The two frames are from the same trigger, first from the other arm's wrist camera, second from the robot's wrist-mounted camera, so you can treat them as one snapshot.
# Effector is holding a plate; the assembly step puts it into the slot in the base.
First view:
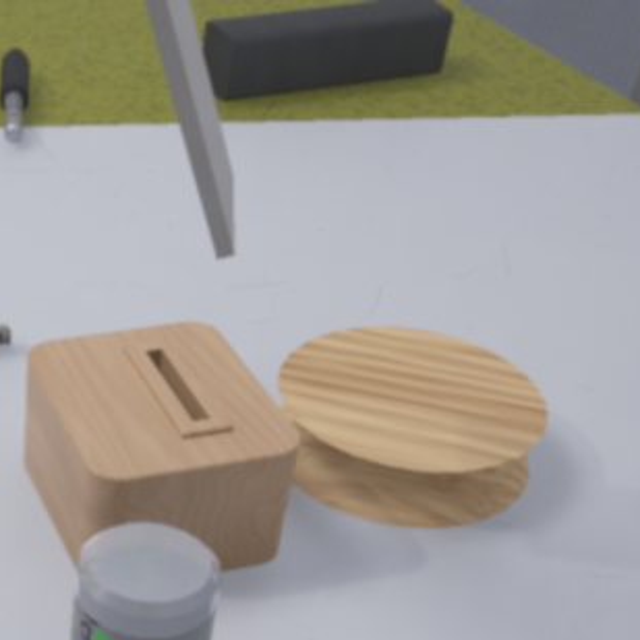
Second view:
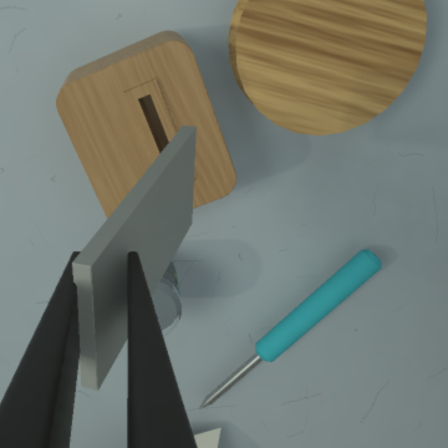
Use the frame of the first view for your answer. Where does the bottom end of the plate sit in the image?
[225, 216]

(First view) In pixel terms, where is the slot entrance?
[176, 383]

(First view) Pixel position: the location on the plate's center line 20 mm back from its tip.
[201, 127]

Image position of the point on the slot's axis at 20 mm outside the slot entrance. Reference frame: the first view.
[186, 302]

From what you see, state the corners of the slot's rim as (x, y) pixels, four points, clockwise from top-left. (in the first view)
[144, 350], [161, 348], [211, 418], [192, 421]

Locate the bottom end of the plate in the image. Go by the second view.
[188, 176]

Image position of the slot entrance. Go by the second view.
[160, 138]

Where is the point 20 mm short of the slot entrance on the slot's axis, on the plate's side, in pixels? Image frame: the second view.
[163, 155]

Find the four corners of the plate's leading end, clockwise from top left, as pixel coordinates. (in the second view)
[183, 124], [196, 126], [192, 223], [180, 221]

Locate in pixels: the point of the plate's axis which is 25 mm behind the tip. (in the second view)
[160, 218]

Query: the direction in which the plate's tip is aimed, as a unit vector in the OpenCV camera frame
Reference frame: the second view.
[0.35, -0.50, 0.79]

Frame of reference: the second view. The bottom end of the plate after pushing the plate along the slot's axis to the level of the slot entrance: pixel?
[177, 138]

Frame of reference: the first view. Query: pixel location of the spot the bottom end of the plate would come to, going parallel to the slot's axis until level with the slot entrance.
[202, 385]

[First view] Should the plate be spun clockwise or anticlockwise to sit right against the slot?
anticlockwise

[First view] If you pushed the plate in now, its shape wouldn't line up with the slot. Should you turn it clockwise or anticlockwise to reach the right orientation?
Turn it anticlockwise.

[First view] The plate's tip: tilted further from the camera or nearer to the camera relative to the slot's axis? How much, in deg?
Further, 8°

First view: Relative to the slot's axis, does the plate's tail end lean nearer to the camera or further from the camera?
Nearer

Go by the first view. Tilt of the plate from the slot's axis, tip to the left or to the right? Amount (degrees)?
Right, 20°

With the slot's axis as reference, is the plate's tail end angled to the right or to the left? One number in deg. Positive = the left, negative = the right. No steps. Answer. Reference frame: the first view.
20

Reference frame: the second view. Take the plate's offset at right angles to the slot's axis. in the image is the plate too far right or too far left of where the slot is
too far right

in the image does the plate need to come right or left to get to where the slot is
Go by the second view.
left

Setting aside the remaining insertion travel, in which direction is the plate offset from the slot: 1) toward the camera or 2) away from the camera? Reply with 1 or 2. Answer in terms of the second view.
2

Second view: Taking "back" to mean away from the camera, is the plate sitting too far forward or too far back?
too far back
